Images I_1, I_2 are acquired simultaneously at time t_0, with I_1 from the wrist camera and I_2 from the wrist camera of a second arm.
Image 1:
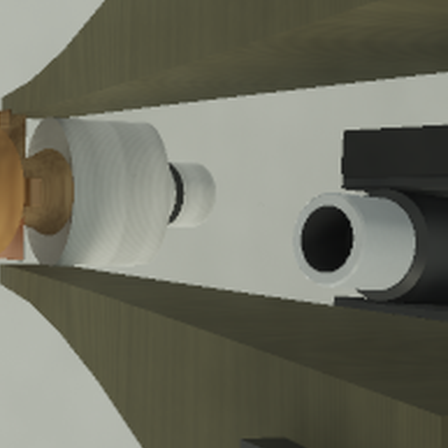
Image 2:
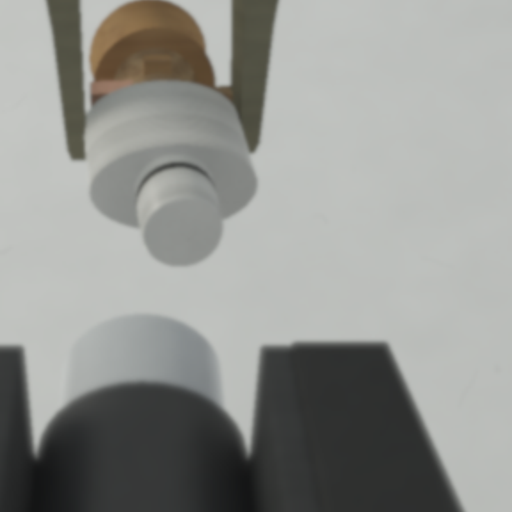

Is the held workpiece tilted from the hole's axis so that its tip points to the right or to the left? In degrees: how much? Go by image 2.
Right, 5°
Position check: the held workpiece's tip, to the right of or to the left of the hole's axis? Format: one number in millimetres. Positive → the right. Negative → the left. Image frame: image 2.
4.6
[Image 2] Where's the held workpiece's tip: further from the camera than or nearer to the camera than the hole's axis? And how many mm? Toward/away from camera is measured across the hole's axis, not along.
Further, 0.4 mm
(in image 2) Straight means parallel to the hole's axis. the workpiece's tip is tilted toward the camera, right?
no
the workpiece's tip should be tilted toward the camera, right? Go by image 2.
yes
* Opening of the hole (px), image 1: (326, 239)
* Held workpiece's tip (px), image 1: (194, 194)
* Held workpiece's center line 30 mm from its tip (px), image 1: (21, 191)
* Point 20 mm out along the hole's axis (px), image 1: (224, 228)
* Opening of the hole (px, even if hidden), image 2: (142, 376)
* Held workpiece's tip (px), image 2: (182, 234)
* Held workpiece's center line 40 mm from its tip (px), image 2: (151, 75)
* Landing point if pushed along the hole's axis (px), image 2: (191, 378)
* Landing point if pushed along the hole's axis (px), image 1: (327, 209)
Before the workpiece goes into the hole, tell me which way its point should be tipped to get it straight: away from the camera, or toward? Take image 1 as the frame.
Toward
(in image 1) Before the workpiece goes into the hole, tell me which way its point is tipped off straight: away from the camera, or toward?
Away
